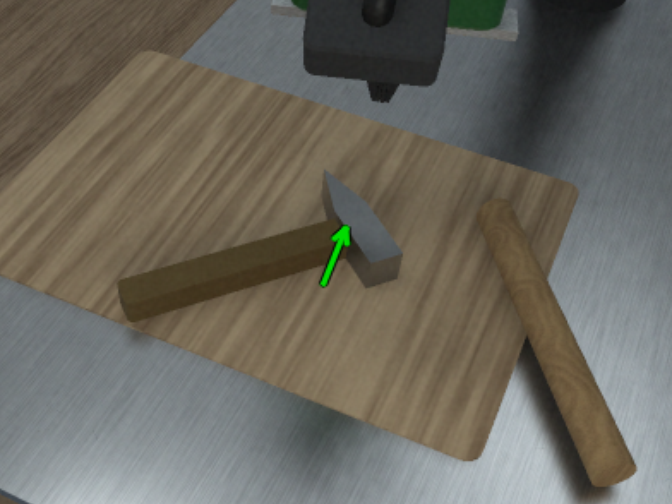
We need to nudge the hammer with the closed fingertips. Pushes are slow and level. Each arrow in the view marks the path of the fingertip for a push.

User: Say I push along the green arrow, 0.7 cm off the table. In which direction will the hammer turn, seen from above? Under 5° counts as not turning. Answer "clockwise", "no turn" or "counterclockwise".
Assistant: clockwise
